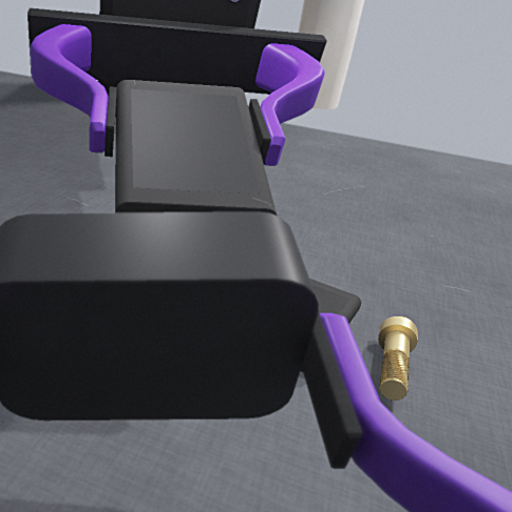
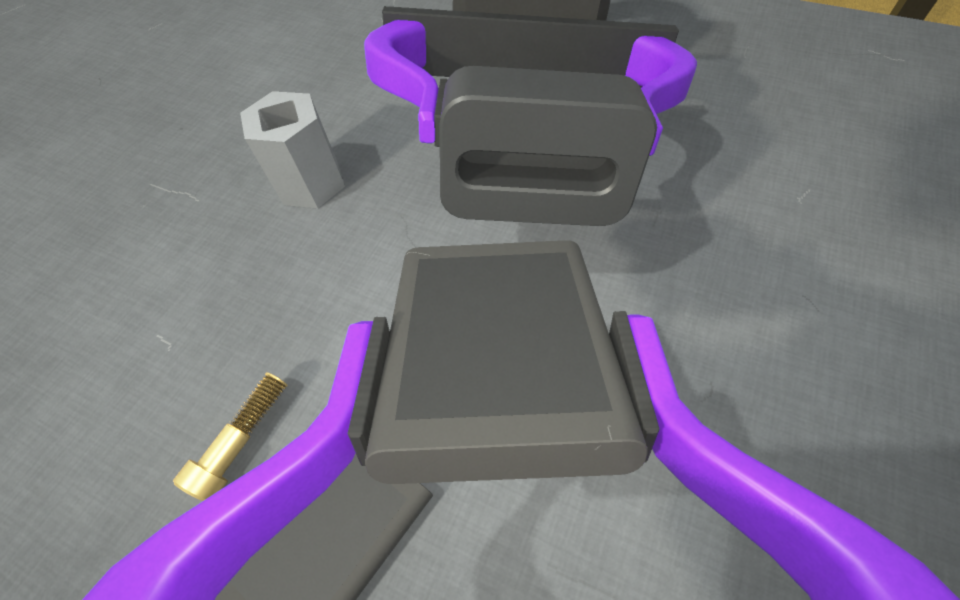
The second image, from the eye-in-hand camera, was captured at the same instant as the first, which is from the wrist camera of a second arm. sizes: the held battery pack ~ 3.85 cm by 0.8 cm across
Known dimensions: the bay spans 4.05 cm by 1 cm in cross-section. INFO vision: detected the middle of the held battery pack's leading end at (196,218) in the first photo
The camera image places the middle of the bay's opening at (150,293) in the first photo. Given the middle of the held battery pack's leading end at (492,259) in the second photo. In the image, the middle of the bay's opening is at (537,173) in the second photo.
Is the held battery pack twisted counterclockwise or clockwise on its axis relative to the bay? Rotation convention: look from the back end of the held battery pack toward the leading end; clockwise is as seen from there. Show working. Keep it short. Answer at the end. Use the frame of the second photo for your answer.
Across its leading end, its midline runs from (405,263) to (579,254)
Matched to the bay, that would run from (404,255) to (578,262)
So it's rolled about 6° counterclockwise
=> Counterclockwise
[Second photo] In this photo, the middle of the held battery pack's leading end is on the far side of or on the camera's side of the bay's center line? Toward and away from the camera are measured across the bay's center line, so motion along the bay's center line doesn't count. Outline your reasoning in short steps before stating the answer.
The second photo: leading end at (492,259), bay at (537,173)
The first photo: leading end at (196,218), bay at (150,293)
Let g be the gap along the axis, d the offset away from the second photo's camera, and s the offset to the right in the second photo
s ≈ -11.8 mm
In the second photo it looks 16.6 mm out along the axis: 0.54 g + 0.84 d + 0.07 s = 16.6
In the first photo it looks 17.6 mm out along the axis: 0.69 g - 0.71 d + 0.13 s = 17.6
Solving: g = 29.5 mm, d = 1.8 mm
=> Far side
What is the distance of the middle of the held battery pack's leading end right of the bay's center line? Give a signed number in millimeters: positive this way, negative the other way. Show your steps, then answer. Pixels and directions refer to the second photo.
Leading end at (492,259), bay at (537,173)
Gap along the axis ≈ 29.5 mm
Pushed straight in, it lands at (491,183)
Its miss has a component of 46.0 px left
Scale that way ≈ 3.89 px/mm
Offset = 46.0 / 3.89 = 11.8 mm
=> -11.8
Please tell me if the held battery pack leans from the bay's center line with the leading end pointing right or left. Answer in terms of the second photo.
Left
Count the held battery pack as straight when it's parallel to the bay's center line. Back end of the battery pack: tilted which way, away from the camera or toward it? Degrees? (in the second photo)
Toward the camera, 9°
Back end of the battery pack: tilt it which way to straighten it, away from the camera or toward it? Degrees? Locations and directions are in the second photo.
Away from the camera, 9°
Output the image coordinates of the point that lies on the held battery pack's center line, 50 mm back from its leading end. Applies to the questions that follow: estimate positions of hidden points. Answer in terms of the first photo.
(181,98)
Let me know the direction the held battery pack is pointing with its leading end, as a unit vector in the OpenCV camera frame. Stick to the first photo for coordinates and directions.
[0.03, 0.78, -0.62]
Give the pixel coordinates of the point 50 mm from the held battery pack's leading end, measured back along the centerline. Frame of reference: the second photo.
(505,452)
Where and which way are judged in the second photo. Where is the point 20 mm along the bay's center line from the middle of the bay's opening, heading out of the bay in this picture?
(543,222)
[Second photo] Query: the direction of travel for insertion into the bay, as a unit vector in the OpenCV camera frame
[0.01, -0.73, 0.69]
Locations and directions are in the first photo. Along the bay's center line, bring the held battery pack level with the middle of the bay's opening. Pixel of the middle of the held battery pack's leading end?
(208,305)
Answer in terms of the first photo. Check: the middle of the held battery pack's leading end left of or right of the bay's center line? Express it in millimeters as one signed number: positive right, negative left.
11.0
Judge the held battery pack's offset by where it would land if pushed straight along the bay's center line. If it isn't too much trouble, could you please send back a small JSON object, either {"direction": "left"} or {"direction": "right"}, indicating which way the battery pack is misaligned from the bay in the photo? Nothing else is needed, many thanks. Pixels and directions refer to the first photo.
{"direction": "right"}
